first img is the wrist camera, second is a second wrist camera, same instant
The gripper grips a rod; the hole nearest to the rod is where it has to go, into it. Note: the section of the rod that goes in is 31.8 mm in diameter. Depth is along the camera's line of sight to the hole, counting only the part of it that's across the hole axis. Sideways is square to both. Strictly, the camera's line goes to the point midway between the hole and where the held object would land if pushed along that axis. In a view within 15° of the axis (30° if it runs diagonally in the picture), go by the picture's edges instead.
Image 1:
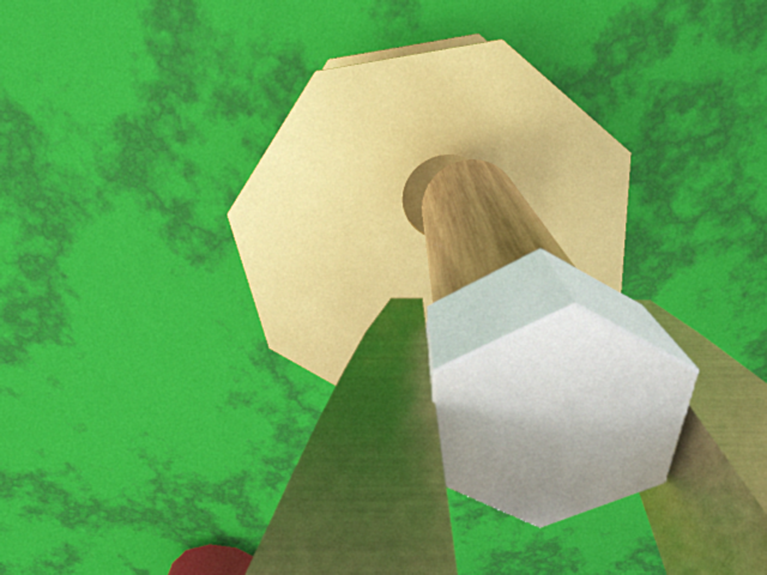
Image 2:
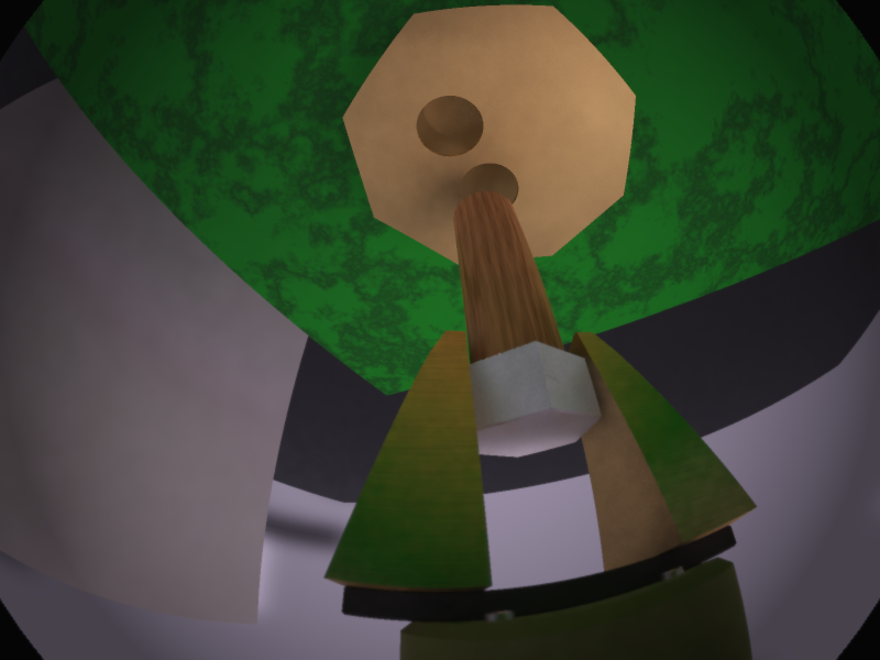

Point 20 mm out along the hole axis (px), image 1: (452, 216)
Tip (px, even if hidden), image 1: (468, 205)
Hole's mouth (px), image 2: (489, 190)
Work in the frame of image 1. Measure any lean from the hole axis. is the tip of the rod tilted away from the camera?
yes
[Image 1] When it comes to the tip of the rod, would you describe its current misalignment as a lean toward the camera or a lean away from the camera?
Away
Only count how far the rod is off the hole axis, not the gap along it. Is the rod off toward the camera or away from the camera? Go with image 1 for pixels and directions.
toward the camera
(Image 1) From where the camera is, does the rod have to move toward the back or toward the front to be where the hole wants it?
back
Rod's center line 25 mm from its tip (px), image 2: (491, 245)
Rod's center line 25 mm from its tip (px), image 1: (478, 229)
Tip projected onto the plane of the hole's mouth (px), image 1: (460, 186)
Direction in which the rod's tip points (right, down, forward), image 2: [-0.04, -0.79, 0.61]
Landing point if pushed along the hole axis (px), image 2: (479, 197)
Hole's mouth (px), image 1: (446, 198)
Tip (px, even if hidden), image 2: (483, 216)
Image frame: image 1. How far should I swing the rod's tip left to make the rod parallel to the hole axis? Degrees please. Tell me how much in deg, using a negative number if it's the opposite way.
1
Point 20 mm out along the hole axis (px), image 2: (494, 206)
